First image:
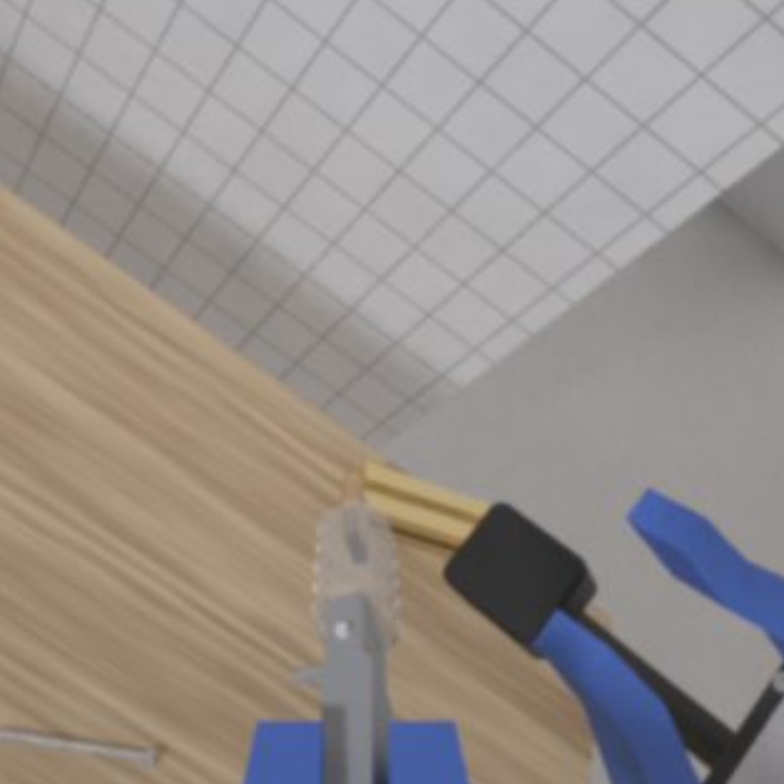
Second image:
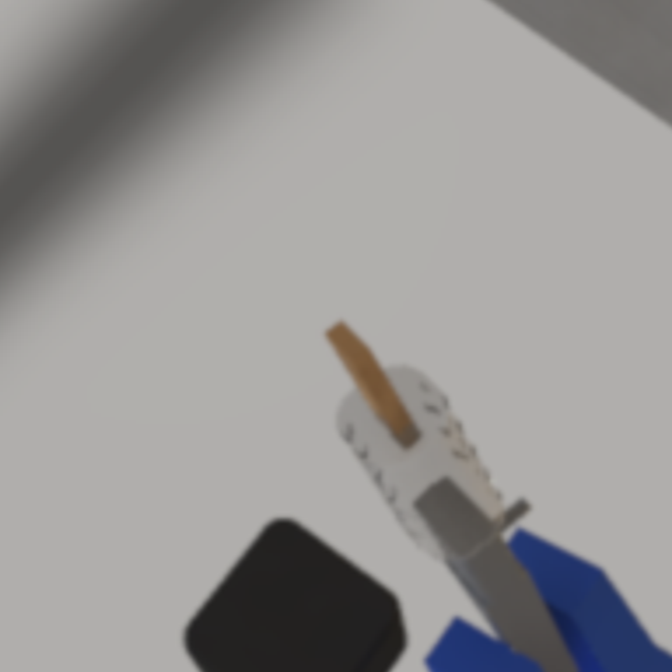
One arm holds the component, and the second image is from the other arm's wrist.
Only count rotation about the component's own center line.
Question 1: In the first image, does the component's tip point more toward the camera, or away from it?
away

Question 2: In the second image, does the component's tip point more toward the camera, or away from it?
toward

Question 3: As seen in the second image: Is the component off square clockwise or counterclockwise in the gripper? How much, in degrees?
clockwise, 17°

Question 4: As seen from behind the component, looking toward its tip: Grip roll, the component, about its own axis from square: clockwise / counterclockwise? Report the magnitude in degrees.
counterclockwise, 17°
